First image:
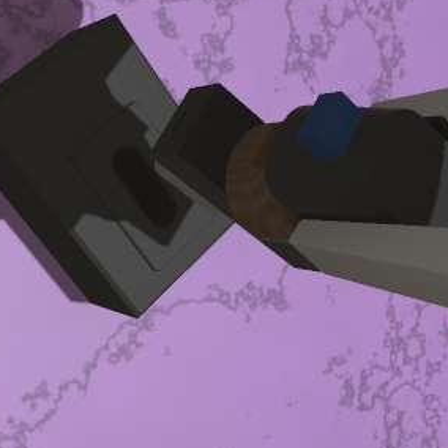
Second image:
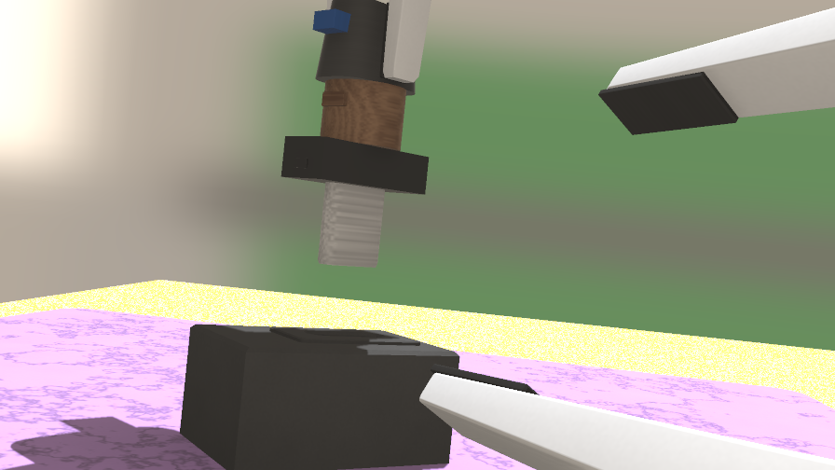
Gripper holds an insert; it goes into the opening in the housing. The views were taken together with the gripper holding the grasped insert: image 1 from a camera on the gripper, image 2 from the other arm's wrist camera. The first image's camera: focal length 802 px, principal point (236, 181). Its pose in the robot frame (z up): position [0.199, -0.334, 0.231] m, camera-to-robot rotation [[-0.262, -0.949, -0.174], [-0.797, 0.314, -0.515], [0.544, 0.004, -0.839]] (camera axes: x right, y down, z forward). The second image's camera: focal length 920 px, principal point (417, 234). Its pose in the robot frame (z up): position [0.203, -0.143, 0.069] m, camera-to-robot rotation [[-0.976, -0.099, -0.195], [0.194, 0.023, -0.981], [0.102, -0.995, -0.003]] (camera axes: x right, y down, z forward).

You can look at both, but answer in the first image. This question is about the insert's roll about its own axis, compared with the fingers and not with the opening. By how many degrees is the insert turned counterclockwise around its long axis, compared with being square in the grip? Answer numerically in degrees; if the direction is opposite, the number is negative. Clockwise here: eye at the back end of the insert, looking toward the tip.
4

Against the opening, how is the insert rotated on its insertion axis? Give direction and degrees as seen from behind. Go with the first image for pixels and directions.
Anticlockwise 17°

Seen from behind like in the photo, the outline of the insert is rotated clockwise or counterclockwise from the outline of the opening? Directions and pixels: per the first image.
counterclockwise

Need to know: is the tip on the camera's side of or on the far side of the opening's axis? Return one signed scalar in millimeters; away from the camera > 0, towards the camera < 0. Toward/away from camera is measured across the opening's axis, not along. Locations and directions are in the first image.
1.1

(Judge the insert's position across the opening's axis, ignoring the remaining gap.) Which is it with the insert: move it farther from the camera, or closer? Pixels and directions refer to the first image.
Move it closer to the camera, 1.1 mm.

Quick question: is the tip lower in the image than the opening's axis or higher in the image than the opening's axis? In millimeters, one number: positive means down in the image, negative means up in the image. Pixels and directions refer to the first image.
-1.7
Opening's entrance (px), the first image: (147, 187)
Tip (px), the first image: (189, 181)
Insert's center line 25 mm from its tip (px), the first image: (244, 182)
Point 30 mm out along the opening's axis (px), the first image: (203, 188)
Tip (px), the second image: (347, 265)
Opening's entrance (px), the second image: (345, 333)
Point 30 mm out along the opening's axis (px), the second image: (355, 237)
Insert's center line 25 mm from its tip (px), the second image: (356, 185)
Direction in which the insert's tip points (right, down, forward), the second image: [-0.10, 0.99, 0.00]
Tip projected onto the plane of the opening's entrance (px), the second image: (341, 333)
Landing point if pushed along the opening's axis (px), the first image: (151, 181)

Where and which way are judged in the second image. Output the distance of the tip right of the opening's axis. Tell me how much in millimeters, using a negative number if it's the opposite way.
-1.4

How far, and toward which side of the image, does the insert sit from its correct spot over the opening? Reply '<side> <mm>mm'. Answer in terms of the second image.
left 1.4mm
